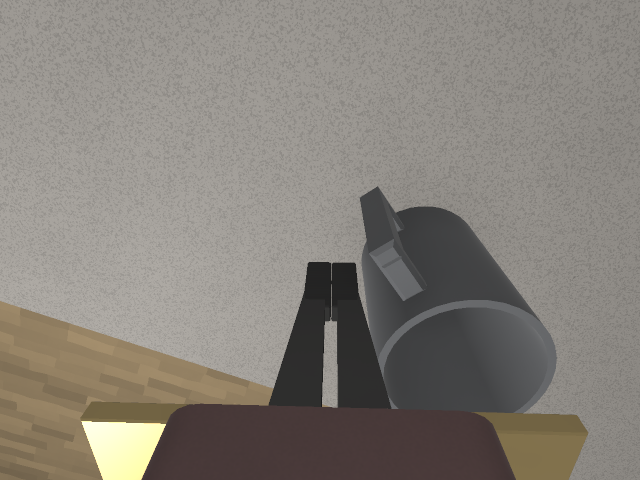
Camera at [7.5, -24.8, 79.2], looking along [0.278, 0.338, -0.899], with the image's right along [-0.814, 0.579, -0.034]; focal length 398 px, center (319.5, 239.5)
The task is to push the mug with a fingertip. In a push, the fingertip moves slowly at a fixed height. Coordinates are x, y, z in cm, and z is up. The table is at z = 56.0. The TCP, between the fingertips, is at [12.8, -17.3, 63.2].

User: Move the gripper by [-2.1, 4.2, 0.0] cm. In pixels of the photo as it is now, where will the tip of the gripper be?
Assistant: [415, 309]

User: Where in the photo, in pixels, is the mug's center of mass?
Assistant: [428, 290]

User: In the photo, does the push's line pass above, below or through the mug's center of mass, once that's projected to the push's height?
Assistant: Through it

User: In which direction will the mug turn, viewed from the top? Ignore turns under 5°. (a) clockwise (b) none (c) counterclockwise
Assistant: b

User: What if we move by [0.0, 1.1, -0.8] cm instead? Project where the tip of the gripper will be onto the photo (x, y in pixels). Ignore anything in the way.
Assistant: [344, 276]

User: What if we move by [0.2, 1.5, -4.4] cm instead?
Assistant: [343, 250]
